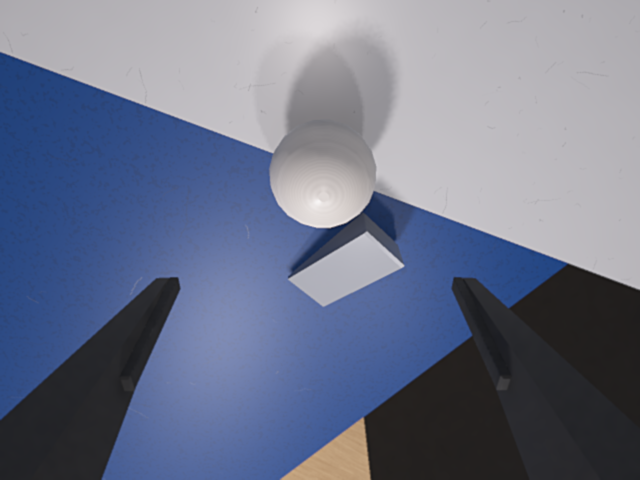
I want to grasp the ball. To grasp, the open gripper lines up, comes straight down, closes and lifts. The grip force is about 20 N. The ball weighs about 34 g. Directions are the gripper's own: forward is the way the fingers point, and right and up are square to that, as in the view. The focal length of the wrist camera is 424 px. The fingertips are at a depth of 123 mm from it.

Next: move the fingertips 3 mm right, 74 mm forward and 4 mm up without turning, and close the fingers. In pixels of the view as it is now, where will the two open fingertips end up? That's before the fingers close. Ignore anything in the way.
(232, 173) and (414, 174)

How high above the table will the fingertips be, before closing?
29 mm

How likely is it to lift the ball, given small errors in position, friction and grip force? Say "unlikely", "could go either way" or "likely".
likely
